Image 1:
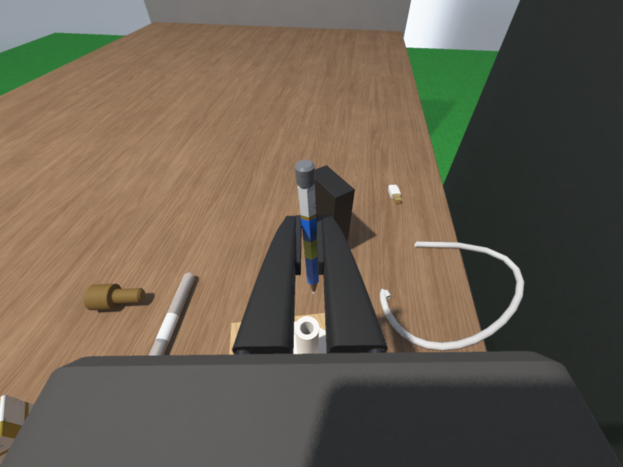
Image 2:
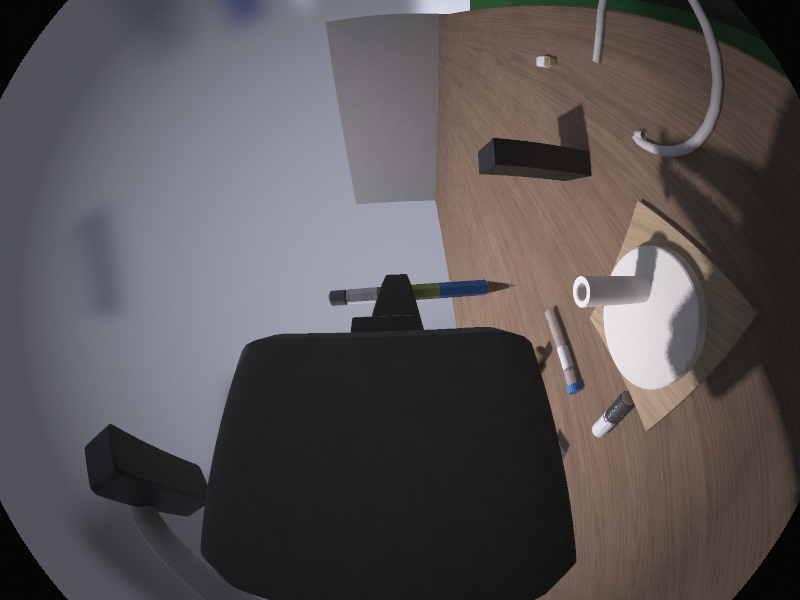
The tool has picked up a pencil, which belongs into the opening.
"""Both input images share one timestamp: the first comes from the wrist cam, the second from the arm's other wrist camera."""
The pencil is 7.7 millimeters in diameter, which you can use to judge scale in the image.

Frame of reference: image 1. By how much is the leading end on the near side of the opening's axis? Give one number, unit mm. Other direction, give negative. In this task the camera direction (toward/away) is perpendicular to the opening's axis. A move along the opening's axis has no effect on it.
-1.9
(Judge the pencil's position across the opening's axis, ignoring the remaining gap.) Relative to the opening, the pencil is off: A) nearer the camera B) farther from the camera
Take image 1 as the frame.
B
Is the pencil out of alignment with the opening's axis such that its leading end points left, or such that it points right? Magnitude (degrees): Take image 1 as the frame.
right, 3°
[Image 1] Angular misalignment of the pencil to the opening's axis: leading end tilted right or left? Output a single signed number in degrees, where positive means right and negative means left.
3
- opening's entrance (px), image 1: (307, 327)
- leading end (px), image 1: (313, 293)
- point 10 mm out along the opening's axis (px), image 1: (306, 321)
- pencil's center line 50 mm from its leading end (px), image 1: (309, 238)
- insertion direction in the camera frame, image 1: [0.00, 0.68, 0.74]
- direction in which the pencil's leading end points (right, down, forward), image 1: [0.04, 0.68, 0.73]
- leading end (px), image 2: (514, 285)
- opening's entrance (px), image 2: (581, 291)
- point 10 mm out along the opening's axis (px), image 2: (567, 292)
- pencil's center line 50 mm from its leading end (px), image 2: (415, 292)
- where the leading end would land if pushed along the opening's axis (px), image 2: (582, 283)
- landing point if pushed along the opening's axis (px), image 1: (313, 324)
